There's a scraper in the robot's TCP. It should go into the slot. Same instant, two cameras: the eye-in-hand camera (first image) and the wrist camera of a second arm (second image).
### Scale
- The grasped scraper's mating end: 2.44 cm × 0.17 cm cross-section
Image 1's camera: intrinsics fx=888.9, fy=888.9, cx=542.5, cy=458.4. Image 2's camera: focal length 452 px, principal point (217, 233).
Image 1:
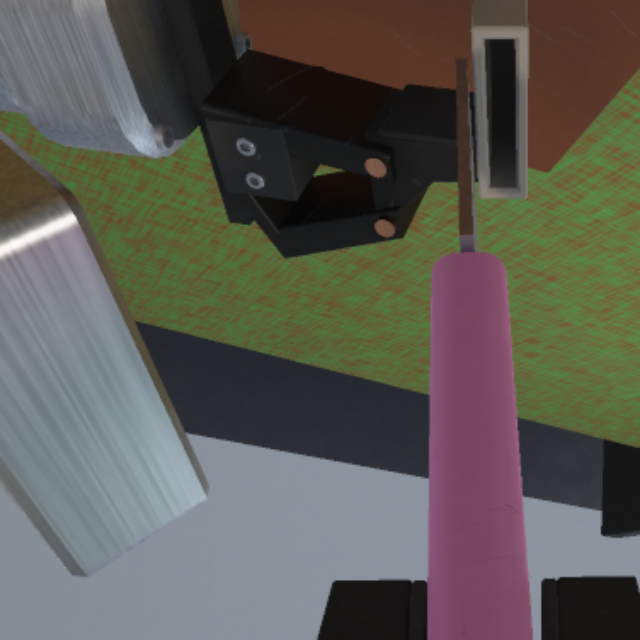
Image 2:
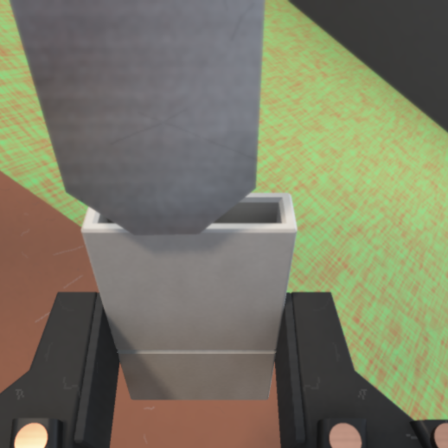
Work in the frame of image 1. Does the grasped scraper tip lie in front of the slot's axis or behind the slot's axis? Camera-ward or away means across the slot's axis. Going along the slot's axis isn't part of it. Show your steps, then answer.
Image 1: leading end at (465, 107), slot at (501, 120)
Image 2: leading end at (166, 232), slot at (190, 209)
Let g be the gap along the axis, d the offset away from image 1's camera, and s the offset to the right in image 1
s ≈ -6.2 mm
In image 1 it looks -1.9 mm out along the axis: 0.5 g + 0.86 d + 0.03 s = -1.9
In image 2 it looks -3.0 mm out along the axis: 0.75 g - 0.1 d + 0.65 s = -3.0
Solving: g = 1.0 mm, d = -2.6 mm
Final answer: in front
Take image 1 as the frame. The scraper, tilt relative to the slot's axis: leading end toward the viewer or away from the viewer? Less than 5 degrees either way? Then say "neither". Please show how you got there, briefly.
If it were straight, the scraper would be seen about 30° from end-on
It's seen about 29° from end-on
Its rear end leans 30 - 29 = 1° toward the viewer, so its leading end points away from the viewer
Final answer: neither
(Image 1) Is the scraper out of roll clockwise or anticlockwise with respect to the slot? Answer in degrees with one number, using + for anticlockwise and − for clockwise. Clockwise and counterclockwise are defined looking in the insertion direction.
1
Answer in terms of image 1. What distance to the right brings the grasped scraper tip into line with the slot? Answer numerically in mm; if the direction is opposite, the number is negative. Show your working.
Leading end at (465, 107), slot at (501, 120)
Gap along the axis ≈ 1.0 mm
Pushed straight in, it lands at (465, 104)
Its miss has a component of 36.4 px to the left
Scale that way ≈ 5.88 px/mm
Offset = 36.4 / 5.88 = 6.2 mm
Final answer: 6.2
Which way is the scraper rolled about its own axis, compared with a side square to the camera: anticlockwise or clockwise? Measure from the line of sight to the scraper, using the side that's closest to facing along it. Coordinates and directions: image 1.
anticlockwise
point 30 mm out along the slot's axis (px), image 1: (499, 227)
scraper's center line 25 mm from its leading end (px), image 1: (468, 192)
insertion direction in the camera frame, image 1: [-0.02, -0.78, 0.63]
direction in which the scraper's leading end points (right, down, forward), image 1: [-0.07, -0.77, 0.64]
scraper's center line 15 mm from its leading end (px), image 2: (155, 138)
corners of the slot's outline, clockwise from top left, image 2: (102, 199), (279, 199), (282, 221), (96, 221)
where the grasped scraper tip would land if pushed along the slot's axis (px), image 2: (167, 237)
